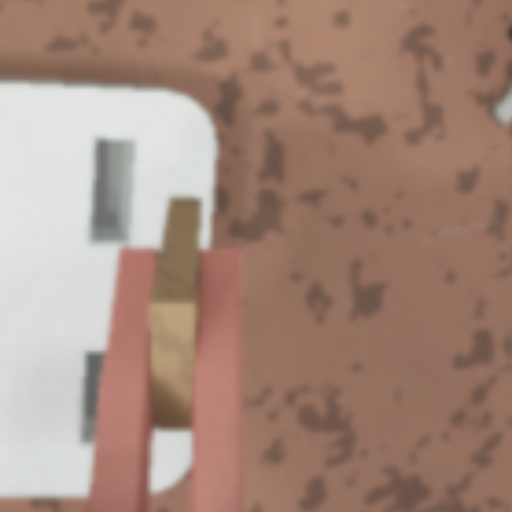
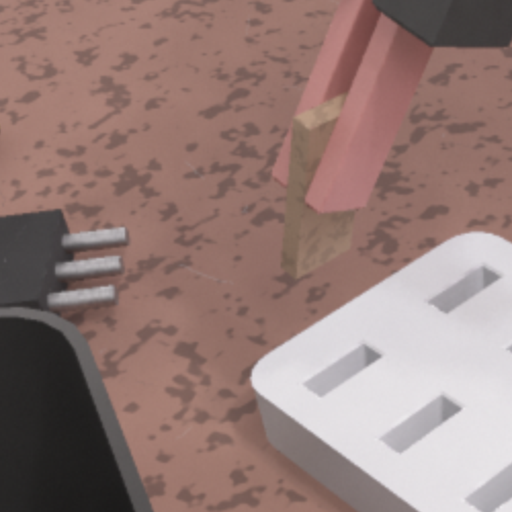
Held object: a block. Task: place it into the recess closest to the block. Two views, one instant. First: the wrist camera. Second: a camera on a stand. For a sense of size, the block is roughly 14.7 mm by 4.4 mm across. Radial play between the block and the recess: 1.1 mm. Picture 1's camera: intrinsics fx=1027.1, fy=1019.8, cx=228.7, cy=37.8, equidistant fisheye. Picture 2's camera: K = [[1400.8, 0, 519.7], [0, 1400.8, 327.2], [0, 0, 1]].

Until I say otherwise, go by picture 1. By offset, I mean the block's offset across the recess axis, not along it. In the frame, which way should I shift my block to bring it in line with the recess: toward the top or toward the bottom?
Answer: top

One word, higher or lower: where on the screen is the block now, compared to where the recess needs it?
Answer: lower

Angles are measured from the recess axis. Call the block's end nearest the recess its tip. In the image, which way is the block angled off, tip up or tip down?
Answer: Tip up

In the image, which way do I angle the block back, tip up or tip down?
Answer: Tip down

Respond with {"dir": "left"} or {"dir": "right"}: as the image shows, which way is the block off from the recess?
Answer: {"dir": "right"}

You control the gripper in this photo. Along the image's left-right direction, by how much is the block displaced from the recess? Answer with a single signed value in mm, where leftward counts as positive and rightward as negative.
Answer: -5.9 mm

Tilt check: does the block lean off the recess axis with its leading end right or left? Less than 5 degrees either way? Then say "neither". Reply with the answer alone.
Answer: Right

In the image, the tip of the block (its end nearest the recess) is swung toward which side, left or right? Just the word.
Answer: right
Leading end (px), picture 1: [185, 247]
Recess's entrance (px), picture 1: [113, 191]
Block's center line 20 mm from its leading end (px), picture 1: [179, 303]
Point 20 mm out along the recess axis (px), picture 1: [136, 218]
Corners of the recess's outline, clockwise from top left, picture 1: [95, 138], [137, 139], [131, 244], [90, 243]
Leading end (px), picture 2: [315, 258]
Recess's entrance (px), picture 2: [342, 368]
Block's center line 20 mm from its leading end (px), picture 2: [323, 183]
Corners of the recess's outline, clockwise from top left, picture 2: [300, 382], [363, 341], [383, 354], [320, 396]
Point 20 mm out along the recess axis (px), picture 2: [325, 292]
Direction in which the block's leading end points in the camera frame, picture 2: [-0.18, 0.69, 0.70]
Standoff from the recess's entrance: 23.7 mm
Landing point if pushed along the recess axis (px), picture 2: [335, 348]
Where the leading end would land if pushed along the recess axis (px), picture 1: [151, 212]
